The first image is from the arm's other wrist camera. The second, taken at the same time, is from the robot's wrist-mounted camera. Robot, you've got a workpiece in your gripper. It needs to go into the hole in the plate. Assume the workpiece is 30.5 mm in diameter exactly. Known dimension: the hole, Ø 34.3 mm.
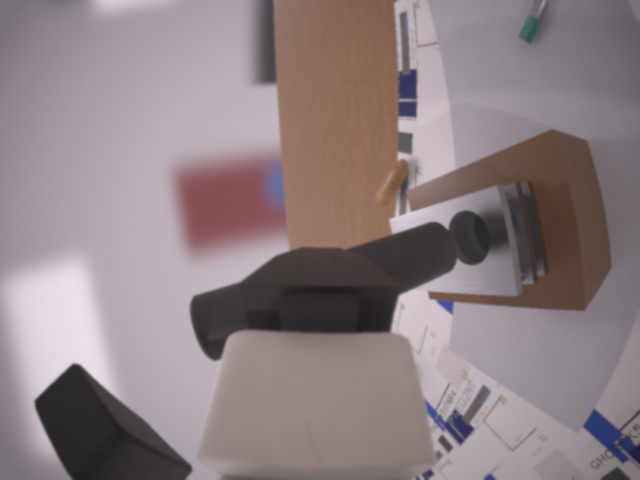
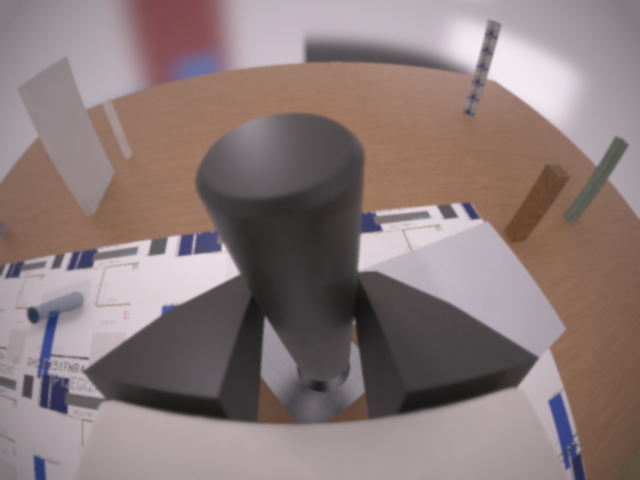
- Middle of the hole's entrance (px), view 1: (467, 238)
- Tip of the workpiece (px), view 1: (440, 246)
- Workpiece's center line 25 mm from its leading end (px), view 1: (405, 260)
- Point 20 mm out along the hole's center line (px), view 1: (446, 245)
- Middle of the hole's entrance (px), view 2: (323, 366)
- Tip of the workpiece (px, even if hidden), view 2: (322, 355)
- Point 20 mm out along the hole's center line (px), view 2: (324, 359)
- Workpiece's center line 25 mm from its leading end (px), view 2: (319, 342)
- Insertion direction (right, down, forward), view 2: [-0.02, 0.62, 0.78]
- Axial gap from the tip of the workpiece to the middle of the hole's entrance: 23.3 mm
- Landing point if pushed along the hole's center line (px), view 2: (321, 364)
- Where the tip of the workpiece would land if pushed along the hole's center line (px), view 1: (465, 238)
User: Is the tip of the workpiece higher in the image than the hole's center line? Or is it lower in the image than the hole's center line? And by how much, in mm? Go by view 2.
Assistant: 1.4 mm higher
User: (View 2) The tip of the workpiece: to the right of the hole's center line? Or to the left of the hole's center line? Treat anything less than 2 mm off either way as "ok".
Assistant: ok
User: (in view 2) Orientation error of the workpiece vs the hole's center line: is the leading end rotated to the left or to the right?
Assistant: Right
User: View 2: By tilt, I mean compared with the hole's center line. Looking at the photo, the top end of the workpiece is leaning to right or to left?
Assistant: left
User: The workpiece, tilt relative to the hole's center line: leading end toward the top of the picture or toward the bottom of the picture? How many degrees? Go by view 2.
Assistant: 0°
